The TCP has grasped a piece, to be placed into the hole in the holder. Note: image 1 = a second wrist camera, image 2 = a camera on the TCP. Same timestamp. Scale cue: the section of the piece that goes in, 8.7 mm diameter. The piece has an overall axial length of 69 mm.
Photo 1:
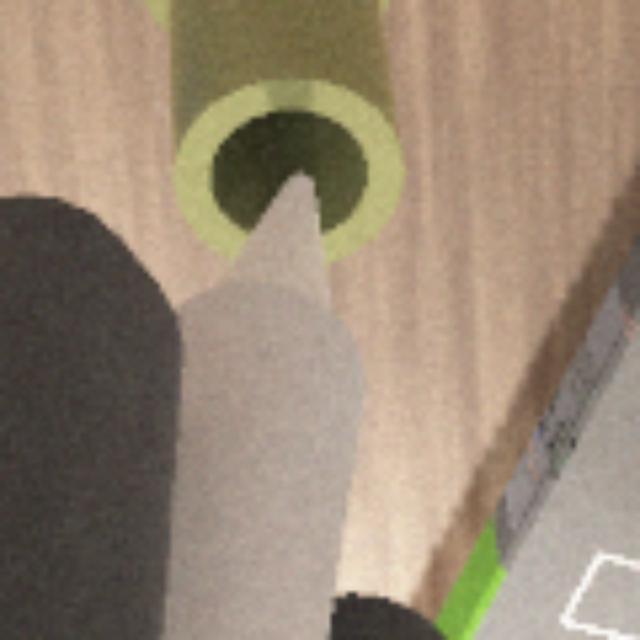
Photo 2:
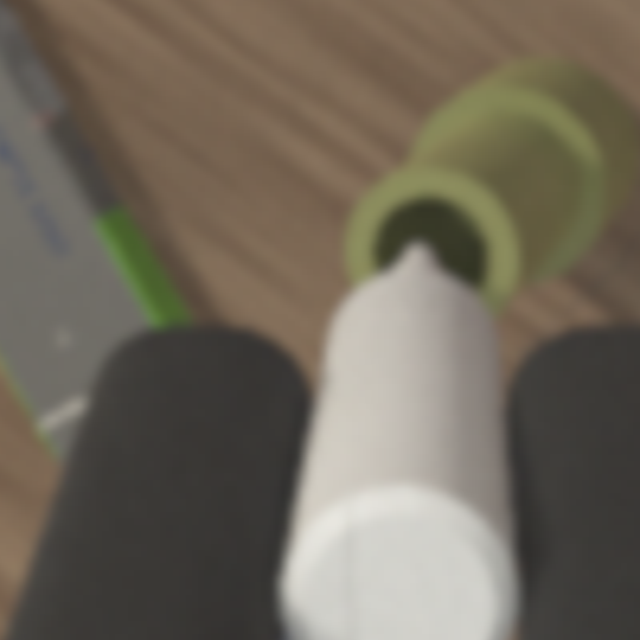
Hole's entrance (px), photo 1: [289, 176]
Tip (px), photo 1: [300, 187]
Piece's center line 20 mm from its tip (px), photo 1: [266, 332]
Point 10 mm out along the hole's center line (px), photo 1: [298, 275]
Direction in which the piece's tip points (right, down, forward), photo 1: [0.10, -0.33, 0.94]
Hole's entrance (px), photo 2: [431, 255]
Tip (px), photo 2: [419, 257]
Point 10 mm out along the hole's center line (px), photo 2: [396, 287]
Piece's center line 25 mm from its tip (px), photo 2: [414, 349]
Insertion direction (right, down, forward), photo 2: [0.24, -0.13, 0.96]
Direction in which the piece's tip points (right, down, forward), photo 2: [0.00, -0.14, 0.99]
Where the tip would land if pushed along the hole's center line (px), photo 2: [420, 256]
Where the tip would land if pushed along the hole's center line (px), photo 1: [299, 184]
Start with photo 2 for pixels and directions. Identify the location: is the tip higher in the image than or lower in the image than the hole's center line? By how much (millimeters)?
Lower, 0.1 mm
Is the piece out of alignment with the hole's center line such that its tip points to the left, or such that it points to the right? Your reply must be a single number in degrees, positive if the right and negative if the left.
-14
